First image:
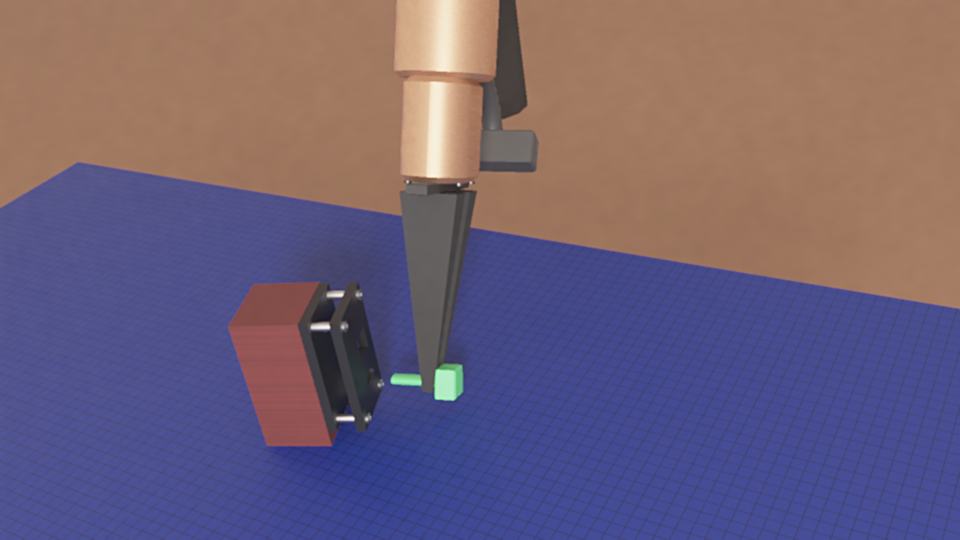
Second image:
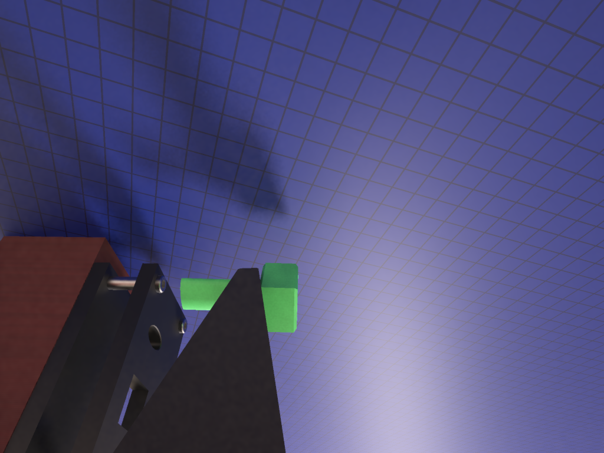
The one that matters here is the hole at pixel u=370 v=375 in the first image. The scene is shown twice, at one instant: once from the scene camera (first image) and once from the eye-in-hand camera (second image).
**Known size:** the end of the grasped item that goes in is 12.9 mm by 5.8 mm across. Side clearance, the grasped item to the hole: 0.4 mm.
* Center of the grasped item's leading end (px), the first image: [394, 378]
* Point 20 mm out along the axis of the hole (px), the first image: [401, 375]
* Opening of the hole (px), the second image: [155, 337]
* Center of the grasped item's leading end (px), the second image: [183, 293]
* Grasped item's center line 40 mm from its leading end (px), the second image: [292, 296]
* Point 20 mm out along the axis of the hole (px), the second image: [208, 339]
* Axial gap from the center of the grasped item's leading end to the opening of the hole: 1.06 cm
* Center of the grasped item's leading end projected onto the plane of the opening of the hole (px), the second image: [154, 293]
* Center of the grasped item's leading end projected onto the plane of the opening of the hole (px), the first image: [378, 378]
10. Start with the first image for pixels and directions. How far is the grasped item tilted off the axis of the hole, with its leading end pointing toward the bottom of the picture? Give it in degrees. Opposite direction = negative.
-3
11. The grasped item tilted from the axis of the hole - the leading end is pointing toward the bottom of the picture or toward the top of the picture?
Up
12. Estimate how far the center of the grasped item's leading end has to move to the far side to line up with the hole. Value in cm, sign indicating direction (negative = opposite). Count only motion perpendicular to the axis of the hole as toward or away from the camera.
-1.65
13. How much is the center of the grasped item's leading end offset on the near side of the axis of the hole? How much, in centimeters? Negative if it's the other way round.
-1.65
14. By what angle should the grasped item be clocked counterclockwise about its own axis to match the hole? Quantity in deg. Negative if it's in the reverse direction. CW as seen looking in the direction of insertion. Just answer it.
+26
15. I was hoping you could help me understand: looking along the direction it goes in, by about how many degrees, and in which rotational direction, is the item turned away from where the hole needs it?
26° clockwise
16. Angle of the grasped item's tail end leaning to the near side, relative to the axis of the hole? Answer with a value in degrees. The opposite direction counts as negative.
+1
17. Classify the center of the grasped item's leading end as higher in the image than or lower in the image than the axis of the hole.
Lower
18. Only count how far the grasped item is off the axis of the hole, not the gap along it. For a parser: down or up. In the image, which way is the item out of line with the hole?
down
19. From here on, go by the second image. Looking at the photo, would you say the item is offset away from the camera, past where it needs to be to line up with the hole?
No
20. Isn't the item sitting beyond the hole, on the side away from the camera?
No
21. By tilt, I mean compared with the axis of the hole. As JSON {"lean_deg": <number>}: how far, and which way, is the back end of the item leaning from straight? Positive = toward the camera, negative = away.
{"lean_deg": -4}
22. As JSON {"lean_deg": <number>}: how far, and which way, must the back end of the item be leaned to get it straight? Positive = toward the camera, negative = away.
{"lean_deg": 4}
